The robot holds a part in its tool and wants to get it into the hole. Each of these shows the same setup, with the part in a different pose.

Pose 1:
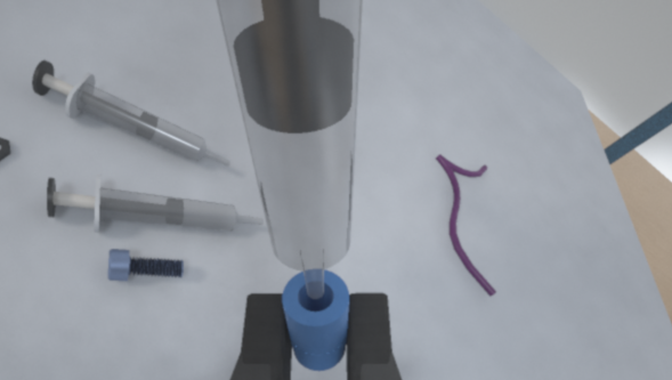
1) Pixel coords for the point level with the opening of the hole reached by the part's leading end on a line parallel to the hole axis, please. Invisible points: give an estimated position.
(315,295)

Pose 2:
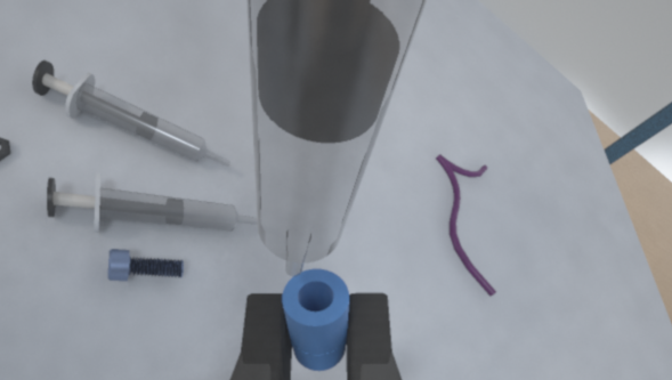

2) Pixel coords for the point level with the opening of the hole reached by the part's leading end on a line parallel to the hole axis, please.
(296,286)
